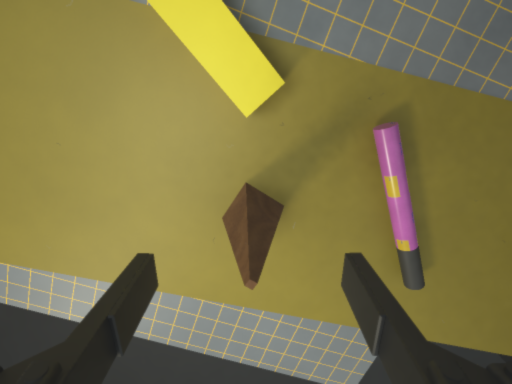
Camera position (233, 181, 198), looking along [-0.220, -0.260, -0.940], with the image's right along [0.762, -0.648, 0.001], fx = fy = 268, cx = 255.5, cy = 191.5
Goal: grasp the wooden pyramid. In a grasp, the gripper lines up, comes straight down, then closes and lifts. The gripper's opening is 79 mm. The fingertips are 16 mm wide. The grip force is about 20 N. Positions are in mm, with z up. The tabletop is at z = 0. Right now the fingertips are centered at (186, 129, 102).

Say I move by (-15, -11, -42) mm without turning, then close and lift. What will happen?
It's held firmly, and lifts cleanly.

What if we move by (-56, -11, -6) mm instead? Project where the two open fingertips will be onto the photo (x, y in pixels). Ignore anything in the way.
(101, 336) and (258, 336)

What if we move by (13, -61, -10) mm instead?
(270, 320) and (425, 320)

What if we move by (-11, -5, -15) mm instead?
(159, 269) and (319, 268)

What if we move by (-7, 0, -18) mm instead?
(159, 254) and (319, 254)

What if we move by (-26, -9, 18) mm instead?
(113, 348) and (314, 347)

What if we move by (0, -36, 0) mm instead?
(214, 319) and (386, 319)
